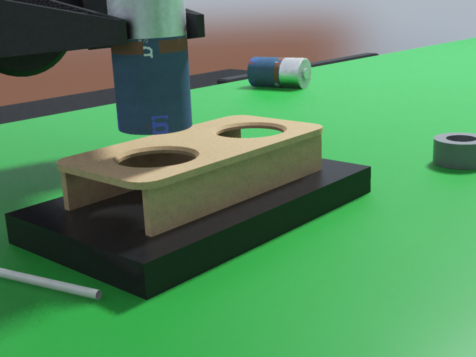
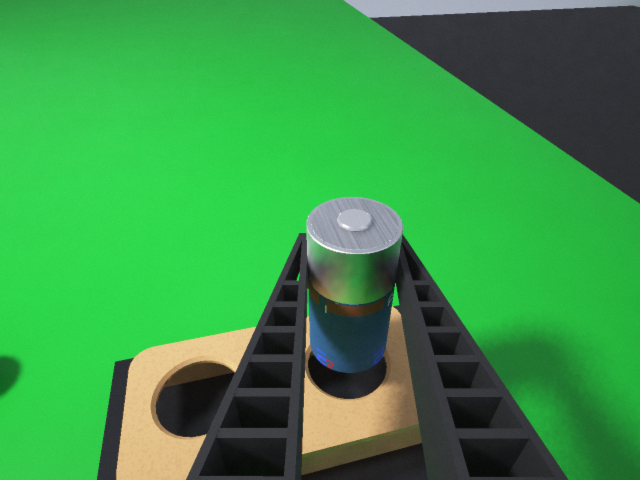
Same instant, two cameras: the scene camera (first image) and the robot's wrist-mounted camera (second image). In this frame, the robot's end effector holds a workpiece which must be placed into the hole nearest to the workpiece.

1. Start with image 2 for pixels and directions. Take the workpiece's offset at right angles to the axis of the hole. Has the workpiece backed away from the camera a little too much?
Yes
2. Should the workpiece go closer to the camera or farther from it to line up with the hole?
Closer
